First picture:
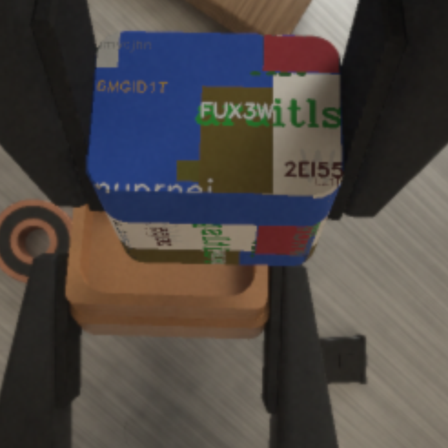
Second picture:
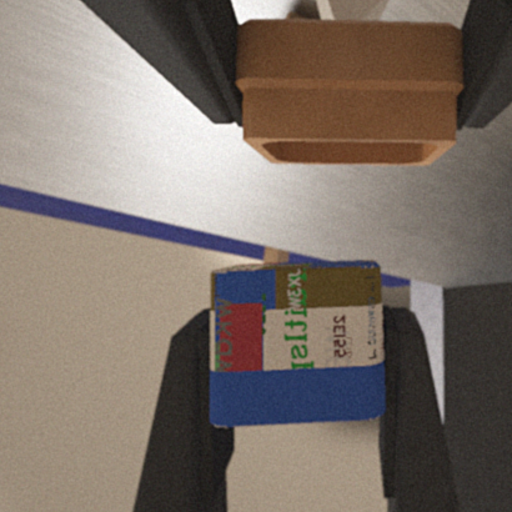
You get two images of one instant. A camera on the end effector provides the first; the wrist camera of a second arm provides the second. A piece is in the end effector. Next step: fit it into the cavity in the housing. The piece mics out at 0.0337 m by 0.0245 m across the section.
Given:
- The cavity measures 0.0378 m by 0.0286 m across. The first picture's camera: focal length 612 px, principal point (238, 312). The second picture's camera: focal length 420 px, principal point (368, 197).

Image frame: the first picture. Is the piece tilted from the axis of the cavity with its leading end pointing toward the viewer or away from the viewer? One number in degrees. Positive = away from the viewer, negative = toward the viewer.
+1.3
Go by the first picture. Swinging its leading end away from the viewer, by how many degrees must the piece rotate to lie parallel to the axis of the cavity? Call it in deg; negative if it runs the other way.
-1.3
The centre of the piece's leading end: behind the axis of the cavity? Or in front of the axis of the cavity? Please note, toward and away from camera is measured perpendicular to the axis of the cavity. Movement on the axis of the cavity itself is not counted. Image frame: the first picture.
in front
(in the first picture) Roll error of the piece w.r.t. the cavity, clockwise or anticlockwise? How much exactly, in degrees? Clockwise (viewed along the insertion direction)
anticlockwise, 0.1°
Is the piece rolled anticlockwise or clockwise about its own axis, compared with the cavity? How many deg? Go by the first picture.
anticlockwise, 0.1°
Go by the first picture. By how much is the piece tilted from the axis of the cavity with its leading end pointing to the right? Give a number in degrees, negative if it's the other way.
+2.0
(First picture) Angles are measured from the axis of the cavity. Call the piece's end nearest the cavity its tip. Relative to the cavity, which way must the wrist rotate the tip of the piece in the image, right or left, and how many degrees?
Left, 2.0 degrees
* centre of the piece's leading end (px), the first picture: (220, 199)
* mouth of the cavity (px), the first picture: (170, 232)
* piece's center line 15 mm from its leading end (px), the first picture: (218, 159)
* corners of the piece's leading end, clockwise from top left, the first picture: (129, 135), (313, 140), (315, 267), (121, 262)
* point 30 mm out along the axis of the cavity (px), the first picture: (159, 164)
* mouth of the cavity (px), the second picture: (350, 154)
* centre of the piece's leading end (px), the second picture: (301, 264)
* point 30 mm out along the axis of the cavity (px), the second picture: (349, 283)
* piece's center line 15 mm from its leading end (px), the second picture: (302, 334)
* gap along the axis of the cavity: 25 mm
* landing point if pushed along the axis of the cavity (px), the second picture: (303, 150)
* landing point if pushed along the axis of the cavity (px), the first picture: (218, 251)
